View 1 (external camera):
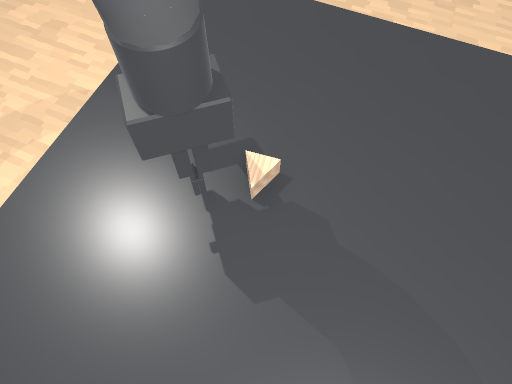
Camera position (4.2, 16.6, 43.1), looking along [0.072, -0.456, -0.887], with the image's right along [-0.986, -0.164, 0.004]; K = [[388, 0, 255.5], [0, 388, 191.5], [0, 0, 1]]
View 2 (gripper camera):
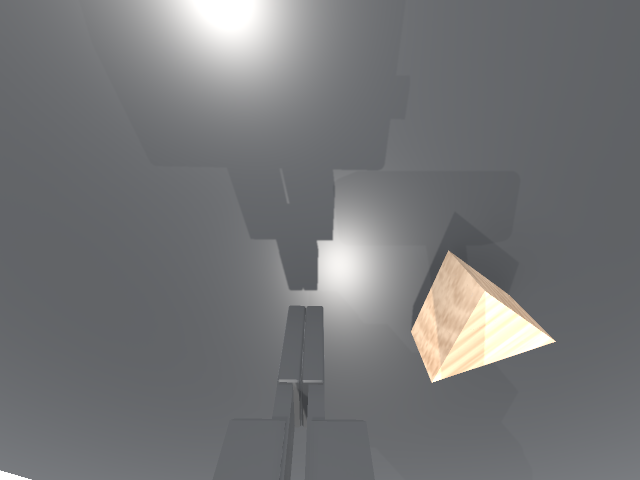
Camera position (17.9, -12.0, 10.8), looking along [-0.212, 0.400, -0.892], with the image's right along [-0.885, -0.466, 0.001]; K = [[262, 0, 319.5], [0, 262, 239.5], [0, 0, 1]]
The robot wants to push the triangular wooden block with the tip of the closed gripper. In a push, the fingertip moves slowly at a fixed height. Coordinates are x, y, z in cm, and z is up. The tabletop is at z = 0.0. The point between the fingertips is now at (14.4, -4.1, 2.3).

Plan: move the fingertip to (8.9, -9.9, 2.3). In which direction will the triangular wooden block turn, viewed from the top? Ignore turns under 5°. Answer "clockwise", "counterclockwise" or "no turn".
clockwise

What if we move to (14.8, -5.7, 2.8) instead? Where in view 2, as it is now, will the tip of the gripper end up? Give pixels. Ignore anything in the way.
(313, 306)
